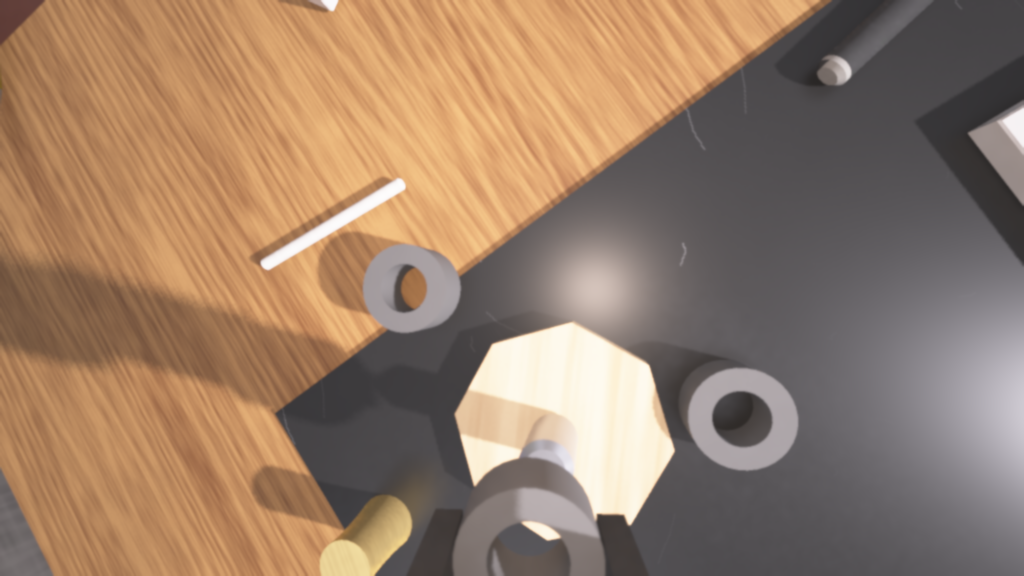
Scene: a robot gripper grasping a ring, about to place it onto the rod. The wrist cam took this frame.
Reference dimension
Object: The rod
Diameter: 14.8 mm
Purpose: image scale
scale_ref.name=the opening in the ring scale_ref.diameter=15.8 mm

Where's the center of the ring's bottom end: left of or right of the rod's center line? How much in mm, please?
0.3 mm left
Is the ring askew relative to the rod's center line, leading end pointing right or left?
Left
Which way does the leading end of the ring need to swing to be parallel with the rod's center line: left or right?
Right
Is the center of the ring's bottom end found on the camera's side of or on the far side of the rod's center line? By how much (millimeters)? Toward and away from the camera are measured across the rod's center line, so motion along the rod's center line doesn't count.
5.6 mm to the far side
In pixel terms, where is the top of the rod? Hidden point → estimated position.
[544, 471]
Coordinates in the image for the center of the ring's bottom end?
[529, 520]
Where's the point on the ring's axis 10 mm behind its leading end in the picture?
[528, 547]
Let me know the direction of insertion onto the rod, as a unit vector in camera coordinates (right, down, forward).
[0.18, 0.00, 0.98]
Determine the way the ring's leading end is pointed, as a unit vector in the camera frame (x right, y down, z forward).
[0.05, -0.01, 1.00]
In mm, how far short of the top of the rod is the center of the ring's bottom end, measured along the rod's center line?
14.3 mm
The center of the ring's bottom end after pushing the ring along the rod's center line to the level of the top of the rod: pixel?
[537, 491]
